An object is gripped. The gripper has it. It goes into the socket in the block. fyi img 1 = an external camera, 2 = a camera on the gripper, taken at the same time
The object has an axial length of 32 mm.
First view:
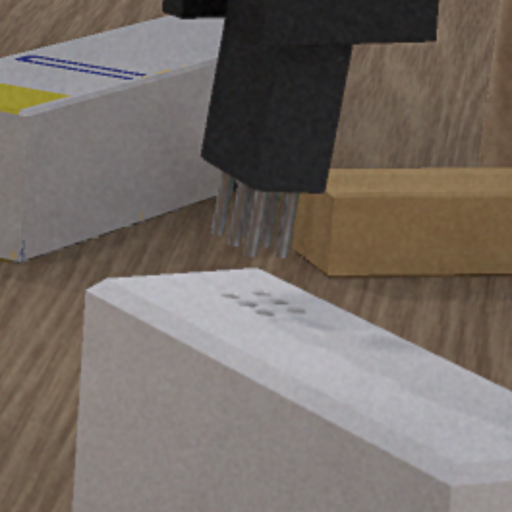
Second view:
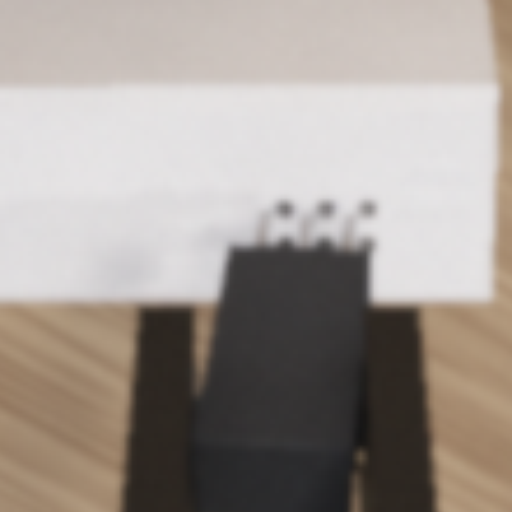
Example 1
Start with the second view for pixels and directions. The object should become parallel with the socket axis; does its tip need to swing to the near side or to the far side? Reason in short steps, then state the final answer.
Tip at (307, 235)
30 mm back along its center line: (274, 470)
If it were straight, that would be at (300, 443)
The difference has a component of 29.6 px to the far side
At about 11.37 px/mm, that's 29.6 / 11.37 = 2.6 mm
Its rear end leans asin(2.6 / 30) = 5° that way, so its tip points to the near side
So: Far side
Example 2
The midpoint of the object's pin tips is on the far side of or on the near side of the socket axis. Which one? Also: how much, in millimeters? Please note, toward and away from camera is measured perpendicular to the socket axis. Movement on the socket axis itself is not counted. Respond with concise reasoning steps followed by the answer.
The second view: tip at (307, 235), socket at (325, 228)
The first view: tip at (249, 244), socket at (264, 302)
Let g be the gap along the axis, d the offset away from the second view's camera, and s the offset to the right in the second view
s ≈ -1.4 mm
In the second view it looks 0.6 mm out along the axis: 0.49 g + 0.87 d + 0.01 s = 0.6
In the first view it looks 5.6 mm out along the axis: 0.97 g + 0.12 d + 0.21 s = 5.6
Solving: g = 6.4 mm, d = -2.9 mm
So: 2.9 mm to the near side
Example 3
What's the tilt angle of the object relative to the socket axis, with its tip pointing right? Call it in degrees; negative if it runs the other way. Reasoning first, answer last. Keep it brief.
Tip at (307, 235)
30 mm back along its center line: (274, 470)
If it were straight, that would be at (300, 443)
The difference has a component of 26.1 px left
At about 13.88 px/mm, that's 26.1 / 13.88 = 1.9 mm
Its rear end leans asin(1.9 / 30) = 4° that way, so its tip points right
So: +4
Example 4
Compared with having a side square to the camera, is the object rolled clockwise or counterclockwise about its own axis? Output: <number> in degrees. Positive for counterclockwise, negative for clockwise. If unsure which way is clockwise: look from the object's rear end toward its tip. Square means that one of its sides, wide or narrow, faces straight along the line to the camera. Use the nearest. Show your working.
Across its tip, its midline runs from (259, 233) to (356, 237)
Square to the camera, that would run from (260, 228) to (355, 242)
So it's rolled about 7° counterclockwise
So: +7
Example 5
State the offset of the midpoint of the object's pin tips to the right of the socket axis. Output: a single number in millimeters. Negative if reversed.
-1.4
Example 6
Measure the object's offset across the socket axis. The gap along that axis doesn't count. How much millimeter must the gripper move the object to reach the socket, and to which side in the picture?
1.4 mm to the right
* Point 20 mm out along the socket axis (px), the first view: (278, 107)
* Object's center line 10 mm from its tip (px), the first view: (267, 147)
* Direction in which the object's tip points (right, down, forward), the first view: [-0.16, 0.95, 0.28]
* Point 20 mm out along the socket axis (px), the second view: (322, 355)
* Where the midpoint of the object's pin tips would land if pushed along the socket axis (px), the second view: (309, 197)
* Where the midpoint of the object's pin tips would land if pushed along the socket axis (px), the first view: (244, 308)
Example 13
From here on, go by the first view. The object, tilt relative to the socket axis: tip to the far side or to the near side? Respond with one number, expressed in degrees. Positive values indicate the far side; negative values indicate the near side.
+1
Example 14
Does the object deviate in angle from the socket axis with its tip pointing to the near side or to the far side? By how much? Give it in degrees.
1° to the far side
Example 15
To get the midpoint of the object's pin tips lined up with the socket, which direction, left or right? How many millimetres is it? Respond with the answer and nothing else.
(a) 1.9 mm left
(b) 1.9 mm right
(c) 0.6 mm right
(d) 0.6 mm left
b
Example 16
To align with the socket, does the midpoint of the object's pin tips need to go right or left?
Right
